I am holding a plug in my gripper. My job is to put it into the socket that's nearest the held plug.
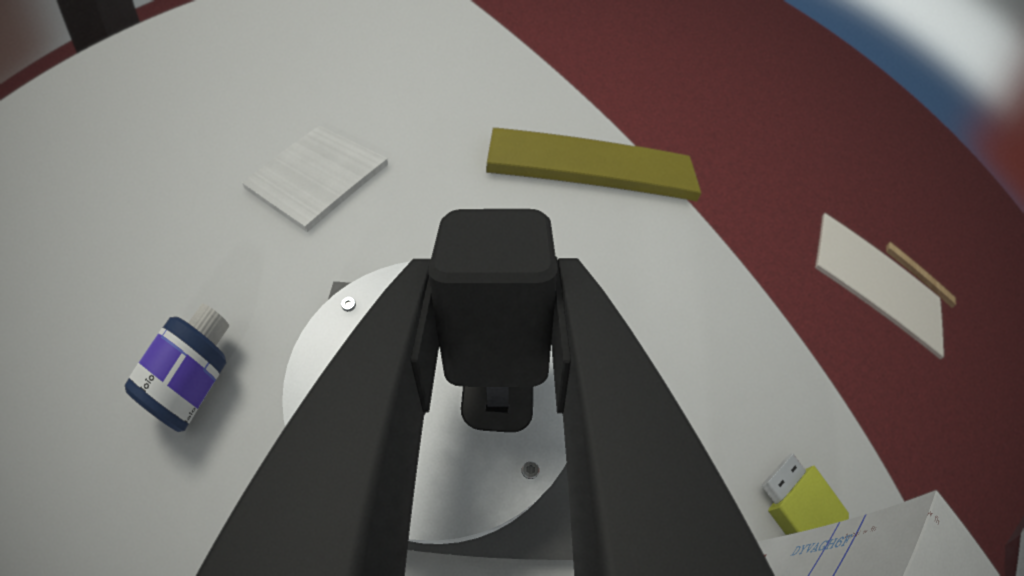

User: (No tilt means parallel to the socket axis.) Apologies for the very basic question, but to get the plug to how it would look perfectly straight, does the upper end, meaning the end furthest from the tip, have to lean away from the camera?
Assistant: No

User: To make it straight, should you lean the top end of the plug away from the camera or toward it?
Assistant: toward

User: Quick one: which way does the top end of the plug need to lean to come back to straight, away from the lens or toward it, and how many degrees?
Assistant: Toward the lens, 16°

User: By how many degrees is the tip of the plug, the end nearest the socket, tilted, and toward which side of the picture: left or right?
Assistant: 7° to the right

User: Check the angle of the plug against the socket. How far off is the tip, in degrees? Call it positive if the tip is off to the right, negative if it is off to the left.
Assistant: +7°

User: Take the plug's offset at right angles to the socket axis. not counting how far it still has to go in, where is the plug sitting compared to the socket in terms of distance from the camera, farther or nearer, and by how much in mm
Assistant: nearer, 0.7 mm

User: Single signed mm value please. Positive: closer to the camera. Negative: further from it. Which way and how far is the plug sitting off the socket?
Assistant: 0.7
